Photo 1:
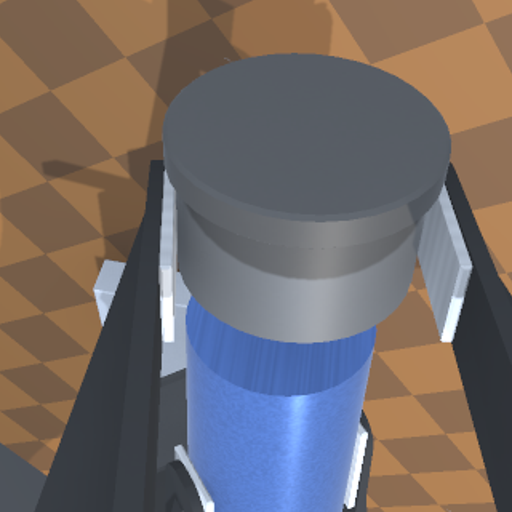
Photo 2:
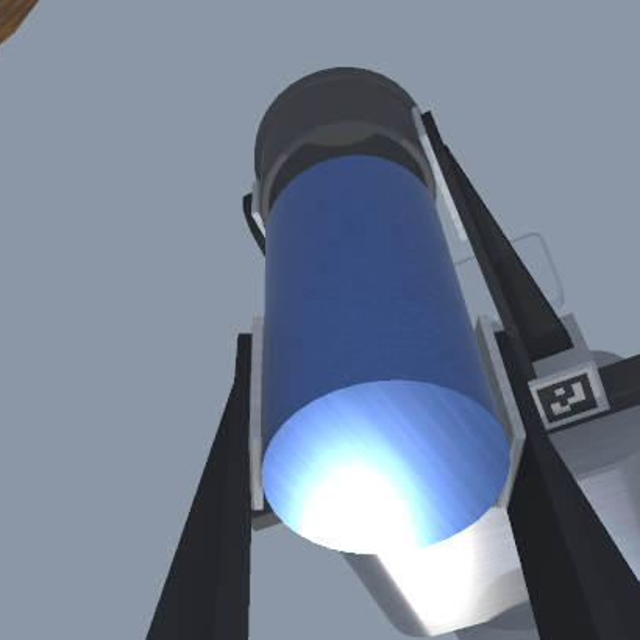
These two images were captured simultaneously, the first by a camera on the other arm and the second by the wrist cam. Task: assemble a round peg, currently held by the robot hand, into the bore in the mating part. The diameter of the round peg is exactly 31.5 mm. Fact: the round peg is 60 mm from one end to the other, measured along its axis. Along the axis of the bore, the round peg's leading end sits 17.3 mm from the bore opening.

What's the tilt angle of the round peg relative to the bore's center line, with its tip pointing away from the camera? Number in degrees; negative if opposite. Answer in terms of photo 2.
0
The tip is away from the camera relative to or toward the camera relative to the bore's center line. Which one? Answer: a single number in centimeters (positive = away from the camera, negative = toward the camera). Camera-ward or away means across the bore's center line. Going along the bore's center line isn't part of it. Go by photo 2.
-0.3
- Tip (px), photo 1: (280, 318)
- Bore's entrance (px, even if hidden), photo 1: (293, 255)
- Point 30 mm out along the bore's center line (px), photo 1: (282, 381)
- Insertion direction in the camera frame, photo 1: [0.00, -0.77, -0.64]
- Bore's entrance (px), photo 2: (348, 206)
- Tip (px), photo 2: (352, 237)
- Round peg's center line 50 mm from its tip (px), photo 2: (377, 423)
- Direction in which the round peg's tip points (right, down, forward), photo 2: [0.00, -0.65, 0.76]
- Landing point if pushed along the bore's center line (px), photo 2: (346, 192)
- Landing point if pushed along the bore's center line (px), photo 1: (286, 242)
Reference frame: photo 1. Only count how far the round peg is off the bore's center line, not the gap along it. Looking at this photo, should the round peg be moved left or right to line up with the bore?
It should be moved right.
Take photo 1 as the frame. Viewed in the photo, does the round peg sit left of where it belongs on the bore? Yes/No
Yes
